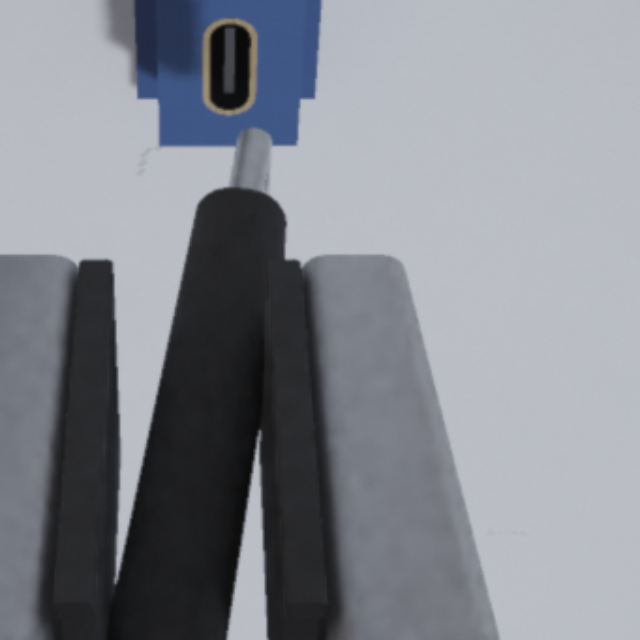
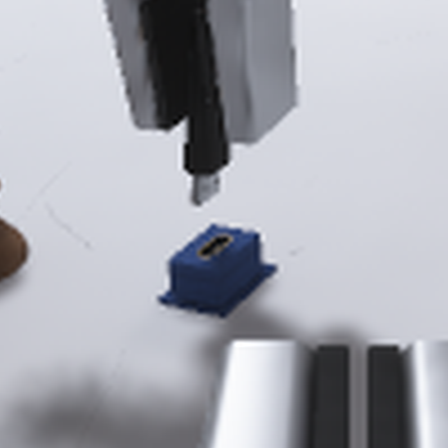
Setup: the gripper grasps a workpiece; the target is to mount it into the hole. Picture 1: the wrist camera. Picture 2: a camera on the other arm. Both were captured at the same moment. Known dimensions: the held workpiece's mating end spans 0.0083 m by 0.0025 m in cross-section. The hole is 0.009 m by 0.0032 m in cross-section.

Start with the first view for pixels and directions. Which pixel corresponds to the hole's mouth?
(229, 67)
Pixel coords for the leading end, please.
(254, 165)
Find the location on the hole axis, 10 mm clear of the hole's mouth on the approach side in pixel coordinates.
(232, 156)
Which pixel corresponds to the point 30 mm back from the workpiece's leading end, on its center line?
(190, 516)
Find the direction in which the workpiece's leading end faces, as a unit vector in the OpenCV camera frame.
[0.16, -0.69, 0.70]
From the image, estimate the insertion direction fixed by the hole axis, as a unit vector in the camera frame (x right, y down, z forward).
[0.00, -0.68, 0.73]
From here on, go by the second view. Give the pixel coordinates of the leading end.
(204, 197)
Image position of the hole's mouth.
(214, 246)
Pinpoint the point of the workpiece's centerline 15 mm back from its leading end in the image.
(208, 129)
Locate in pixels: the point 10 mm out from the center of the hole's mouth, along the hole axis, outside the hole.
(209, 200)
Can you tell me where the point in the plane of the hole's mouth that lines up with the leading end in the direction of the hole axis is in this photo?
(209, 242)
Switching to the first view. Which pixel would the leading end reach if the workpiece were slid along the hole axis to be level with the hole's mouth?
(250, 76)
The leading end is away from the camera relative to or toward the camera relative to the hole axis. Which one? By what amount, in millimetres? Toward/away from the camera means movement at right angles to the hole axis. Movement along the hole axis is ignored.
Away, 1.0 mm
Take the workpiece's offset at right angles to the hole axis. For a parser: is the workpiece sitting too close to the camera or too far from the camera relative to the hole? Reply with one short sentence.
It is too far from the camera.
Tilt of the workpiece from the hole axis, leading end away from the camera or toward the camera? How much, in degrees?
Toward, 1°
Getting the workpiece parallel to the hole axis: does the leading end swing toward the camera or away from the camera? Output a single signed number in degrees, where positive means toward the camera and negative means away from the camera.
-1
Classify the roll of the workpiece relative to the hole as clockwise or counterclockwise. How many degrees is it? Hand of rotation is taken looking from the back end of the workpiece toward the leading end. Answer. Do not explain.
0°
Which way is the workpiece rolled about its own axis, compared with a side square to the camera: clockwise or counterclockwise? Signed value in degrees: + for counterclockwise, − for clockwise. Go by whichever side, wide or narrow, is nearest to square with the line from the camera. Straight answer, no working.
6
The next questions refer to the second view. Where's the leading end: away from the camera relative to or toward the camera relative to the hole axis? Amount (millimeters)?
Away, 1.7 mm
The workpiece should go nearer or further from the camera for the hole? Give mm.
Nearer, 1.7 mm.
